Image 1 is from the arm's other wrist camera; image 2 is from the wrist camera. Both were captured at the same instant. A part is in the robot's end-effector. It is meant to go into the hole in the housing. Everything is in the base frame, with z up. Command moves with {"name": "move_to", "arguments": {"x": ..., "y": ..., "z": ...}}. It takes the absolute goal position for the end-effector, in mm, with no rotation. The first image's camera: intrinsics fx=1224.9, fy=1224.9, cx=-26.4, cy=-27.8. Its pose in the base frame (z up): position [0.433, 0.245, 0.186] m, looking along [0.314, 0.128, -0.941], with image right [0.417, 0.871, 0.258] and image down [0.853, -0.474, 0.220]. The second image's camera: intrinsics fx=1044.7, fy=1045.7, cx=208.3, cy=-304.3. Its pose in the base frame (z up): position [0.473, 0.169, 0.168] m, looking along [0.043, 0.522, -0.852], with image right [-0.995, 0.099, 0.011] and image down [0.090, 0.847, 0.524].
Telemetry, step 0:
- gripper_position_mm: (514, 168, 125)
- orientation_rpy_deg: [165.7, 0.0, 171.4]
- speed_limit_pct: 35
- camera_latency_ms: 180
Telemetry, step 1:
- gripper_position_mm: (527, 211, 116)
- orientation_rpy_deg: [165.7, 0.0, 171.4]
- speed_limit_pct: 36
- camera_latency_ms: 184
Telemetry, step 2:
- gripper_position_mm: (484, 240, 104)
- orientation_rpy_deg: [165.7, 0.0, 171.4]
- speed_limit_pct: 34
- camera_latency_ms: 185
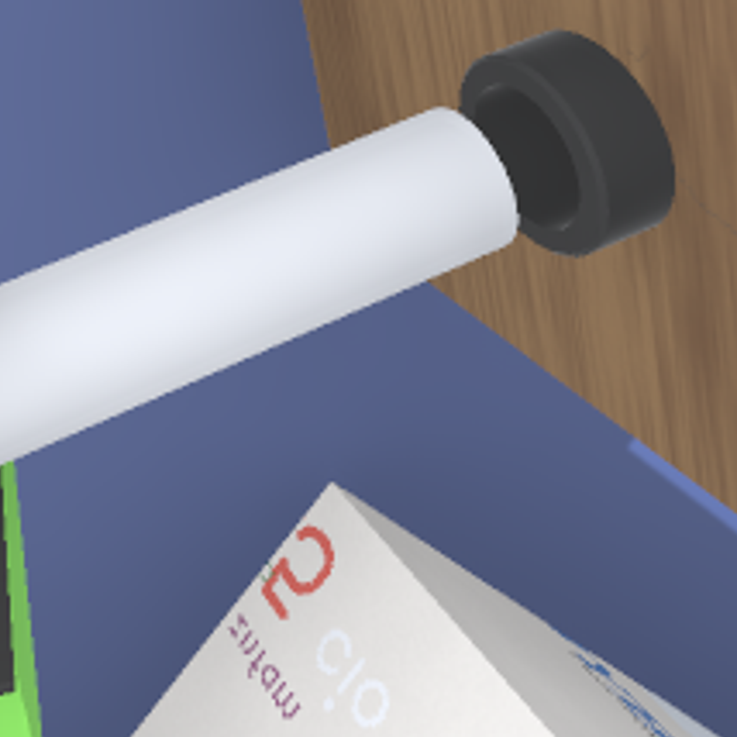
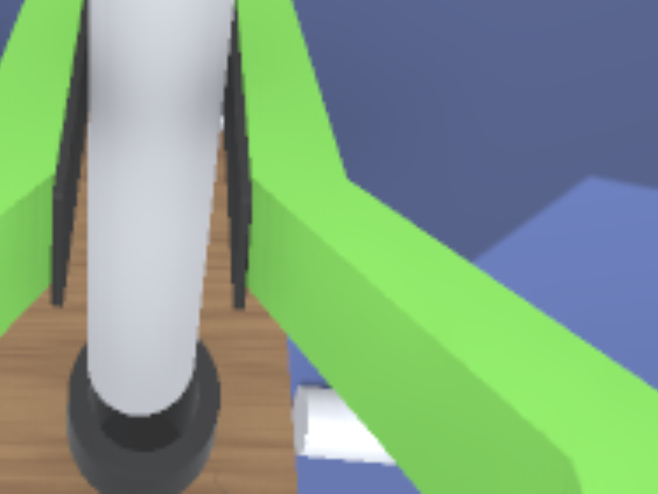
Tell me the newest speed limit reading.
34%

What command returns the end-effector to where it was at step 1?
{"name": "move_to", "arguments": {"x": 527, "y": 211, "z": 116}}

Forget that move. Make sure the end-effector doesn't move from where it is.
{"name": "move_to", "arguments": {"x": 484, "y": 240, "z": 104}}
